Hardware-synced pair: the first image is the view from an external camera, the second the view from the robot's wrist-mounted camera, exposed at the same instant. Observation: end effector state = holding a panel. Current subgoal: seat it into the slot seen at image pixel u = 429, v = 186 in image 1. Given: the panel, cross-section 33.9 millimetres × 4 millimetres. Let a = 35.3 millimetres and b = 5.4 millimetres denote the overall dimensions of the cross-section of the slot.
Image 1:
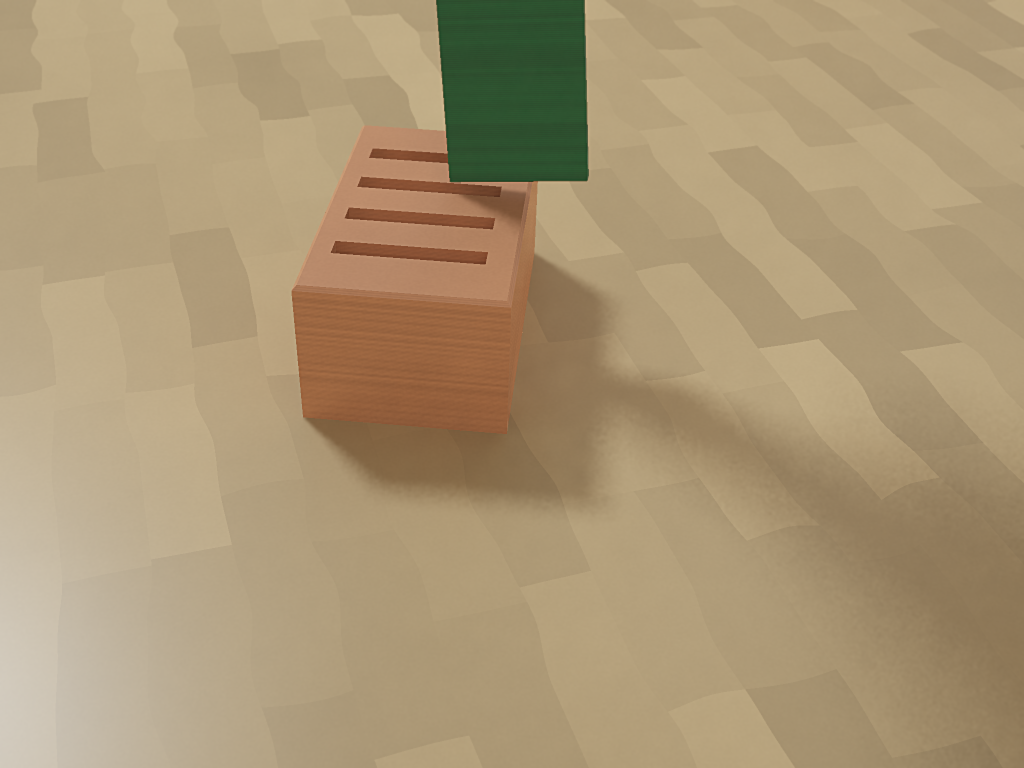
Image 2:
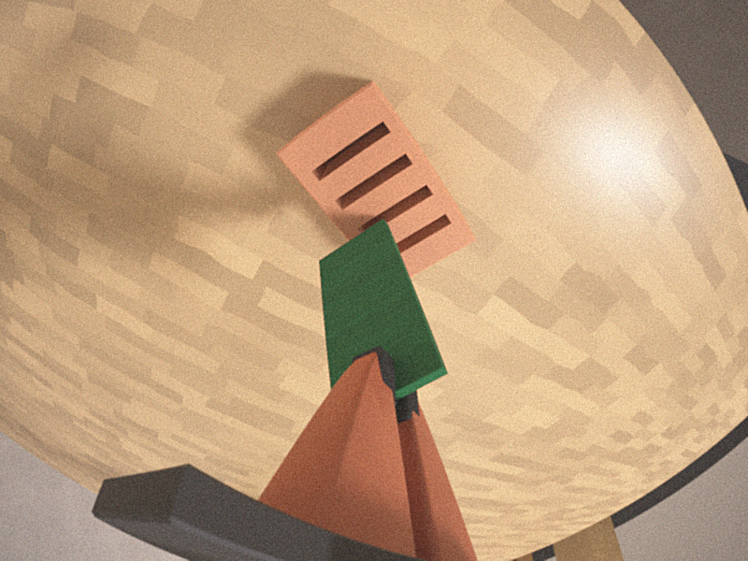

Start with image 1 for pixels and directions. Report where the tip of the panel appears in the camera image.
[519, 179]

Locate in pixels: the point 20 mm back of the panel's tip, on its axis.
[515, 98]

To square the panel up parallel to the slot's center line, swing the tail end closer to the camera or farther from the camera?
closer

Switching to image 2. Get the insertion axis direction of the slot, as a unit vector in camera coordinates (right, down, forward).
[0.01, -0.54, 0.84]

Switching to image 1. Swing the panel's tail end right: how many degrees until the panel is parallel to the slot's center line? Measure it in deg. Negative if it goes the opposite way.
+4

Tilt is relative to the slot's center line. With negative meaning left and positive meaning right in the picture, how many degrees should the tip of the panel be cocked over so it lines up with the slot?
-4°

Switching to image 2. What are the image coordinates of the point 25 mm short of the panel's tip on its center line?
[360, 277]

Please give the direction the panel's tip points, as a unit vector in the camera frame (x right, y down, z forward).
[-0.17, -0.61, 0.78]

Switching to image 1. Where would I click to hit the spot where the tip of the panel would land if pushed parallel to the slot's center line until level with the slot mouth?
[518, 191]

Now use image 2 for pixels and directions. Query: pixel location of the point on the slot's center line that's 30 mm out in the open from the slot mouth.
[398, 243]

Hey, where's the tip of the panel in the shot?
[352, 242]

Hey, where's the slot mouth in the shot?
[394, 211]

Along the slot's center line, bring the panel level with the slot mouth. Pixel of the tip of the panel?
[353, 239]

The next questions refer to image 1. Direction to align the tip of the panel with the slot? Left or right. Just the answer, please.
left

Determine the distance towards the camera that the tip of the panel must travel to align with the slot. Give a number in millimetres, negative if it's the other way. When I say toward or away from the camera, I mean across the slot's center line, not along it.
-2

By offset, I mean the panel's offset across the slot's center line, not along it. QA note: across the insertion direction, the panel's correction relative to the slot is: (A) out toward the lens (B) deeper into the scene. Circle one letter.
B

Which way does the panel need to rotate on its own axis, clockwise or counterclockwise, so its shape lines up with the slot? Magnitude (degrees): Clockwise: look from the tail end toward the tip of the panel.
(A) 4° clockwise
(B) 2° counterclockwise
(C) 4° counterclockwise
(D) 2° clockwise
B

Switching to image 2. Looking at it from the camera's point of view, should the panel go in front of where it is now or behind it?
front

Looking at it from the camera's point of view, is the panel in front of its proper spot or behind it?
behind
